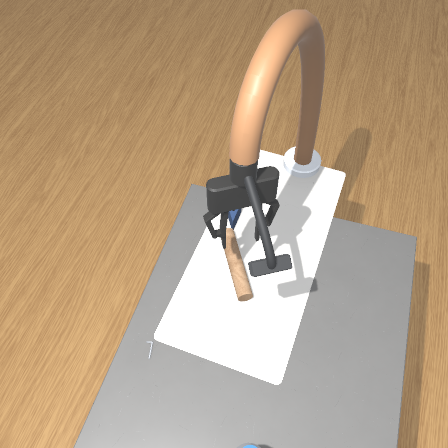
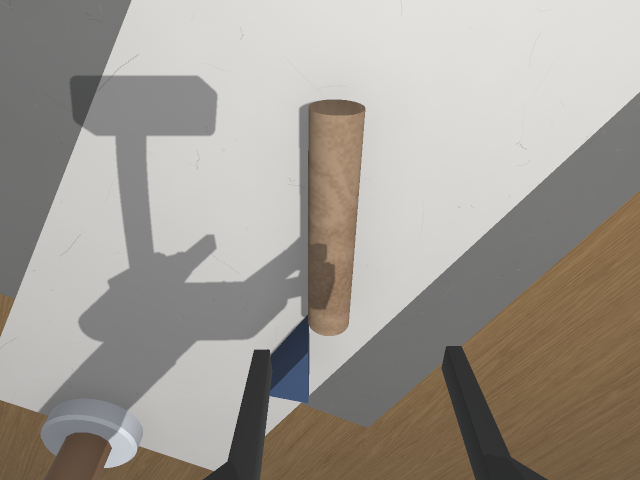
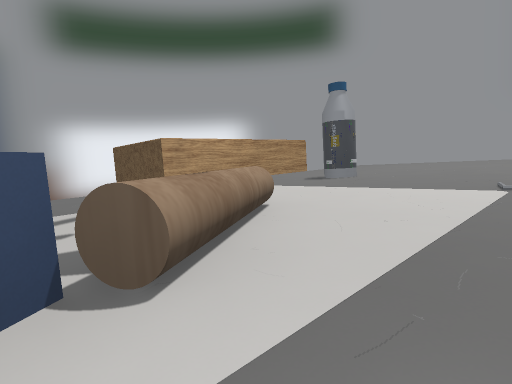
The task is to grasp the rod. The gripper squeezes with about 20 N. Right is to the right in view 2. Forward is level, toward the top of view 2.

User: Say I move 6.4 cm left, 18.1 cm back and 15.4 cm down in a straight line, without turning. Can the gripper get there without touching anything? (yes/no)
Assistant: no
